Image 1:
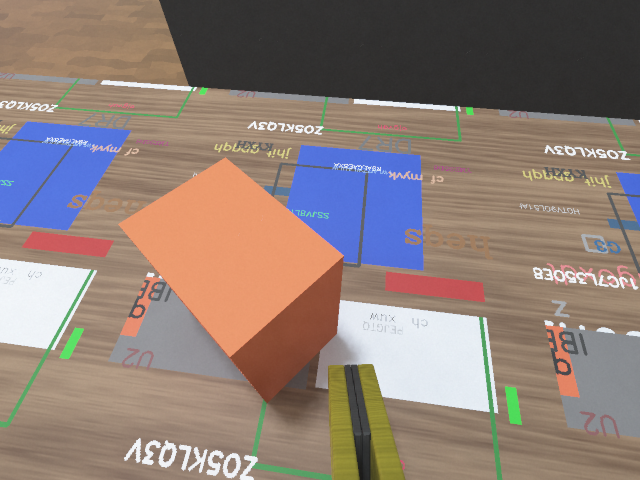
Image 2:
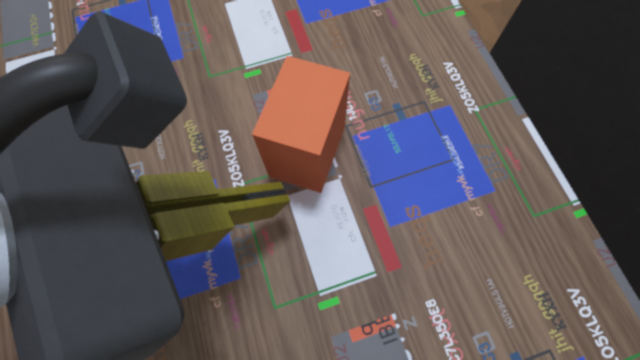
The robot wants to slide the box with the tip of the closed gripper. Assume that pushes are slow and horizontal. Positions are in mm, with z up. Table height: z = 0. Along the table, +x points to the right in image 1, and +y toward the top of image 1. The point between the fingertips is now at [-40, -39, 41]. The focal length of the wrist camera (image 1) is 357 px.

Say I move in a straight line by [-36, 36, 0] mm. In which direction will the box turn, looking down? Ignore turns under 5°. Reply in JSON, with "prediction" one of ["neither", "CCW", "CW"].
{"prediction": "neither"}
